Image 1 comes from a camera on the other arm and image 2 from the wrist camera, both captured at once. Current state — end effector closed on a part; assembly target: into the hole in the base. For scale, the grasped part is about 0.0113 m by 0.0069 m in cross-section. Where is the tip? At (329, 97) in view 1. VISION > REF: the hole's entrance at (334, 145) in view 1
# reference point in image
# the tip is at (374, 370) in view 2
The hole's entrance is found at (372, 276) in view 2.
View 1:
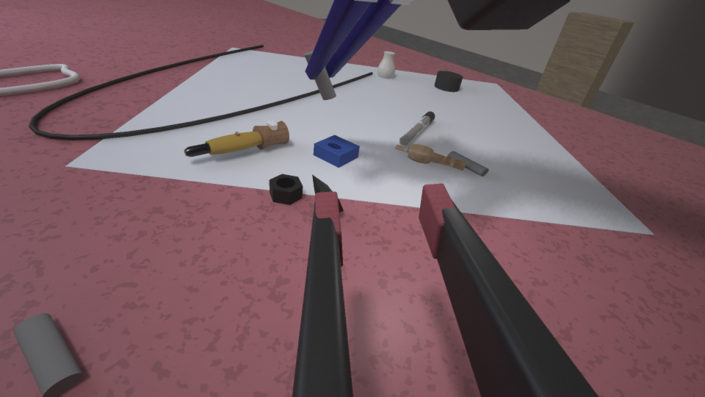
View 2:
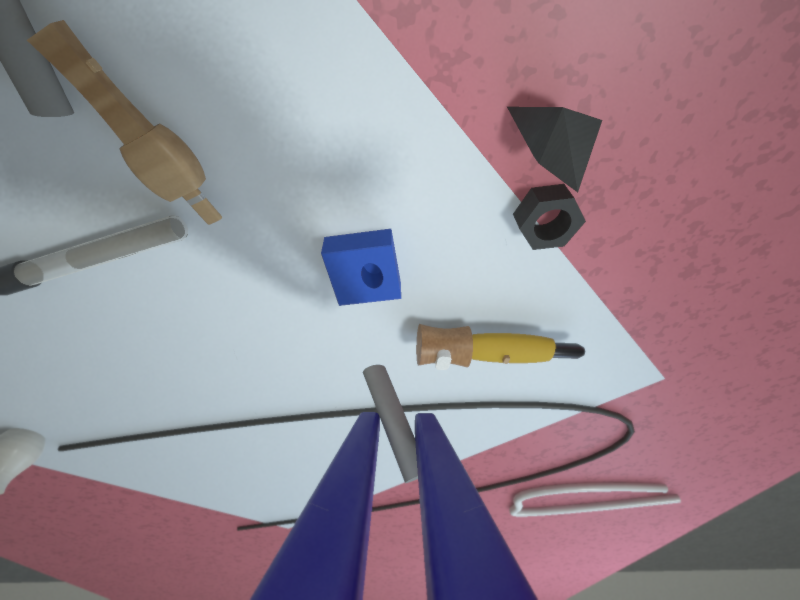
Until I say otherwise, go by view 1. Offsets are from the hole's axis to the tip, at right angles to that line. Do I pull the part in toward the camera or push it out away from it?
Pull it in toward the camera, 5.7 mm.
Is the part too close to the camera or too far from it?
Too far
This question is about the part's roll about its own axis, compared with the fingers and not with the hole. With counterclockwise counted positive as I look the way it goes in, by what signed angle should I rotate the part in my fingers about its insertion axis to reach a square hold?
-23.1°
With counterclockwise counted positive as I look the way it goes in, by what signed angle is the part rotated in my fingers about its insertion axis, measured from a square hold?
23.1°
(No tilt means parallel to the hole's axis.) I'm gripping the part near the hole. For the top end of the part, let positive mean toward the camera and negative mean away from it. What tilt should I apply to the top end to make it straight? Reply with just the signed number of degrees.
-4.5
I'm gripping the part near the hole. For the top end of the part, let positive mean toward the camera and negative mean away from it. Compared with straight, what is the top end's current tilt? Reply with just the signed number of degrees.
4.5
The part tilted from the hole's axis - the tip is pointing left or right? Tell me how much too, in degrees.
Right, 26.3°
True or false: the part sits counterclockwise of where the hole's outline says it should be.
True.
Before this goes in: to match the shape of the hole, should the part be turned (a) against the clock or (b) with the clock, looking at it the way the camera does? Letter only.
b
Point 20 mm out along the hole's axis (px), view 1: (337, 122)
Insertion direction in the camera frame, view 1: [-0.12, 0.81, 0.57]
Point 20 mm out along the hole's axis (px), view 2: (370, 314)
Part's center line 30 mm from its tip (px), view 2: (411, 463)
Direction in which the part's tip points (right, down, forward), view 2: [-0.39, -0.80, 0.46]
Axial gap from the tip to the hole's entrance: 36.0 mm
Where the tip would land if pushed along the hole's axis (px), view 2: (376, 294)
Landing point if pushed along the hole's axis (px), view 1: (325, 141)
